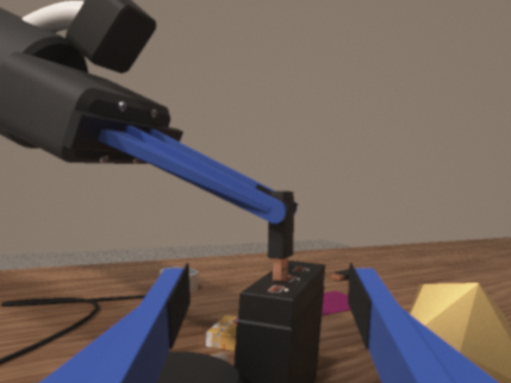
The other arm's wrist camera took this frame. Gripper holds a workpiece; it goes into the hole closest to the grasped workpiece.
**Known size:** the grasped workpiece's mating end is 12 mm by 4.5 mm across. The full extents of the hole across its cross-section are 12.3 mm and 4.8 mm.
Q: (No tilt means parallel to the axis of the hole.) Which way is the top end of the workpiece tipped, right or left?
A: It's tipped left.
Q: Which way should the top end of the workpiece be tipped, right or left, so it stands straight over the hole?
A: It should be tipped right.
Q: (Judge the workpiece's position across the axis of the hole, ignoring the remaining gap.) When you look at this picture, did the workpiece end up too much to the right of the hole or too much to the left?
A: left
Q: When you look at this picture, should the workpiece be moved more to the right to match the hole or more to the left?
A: right
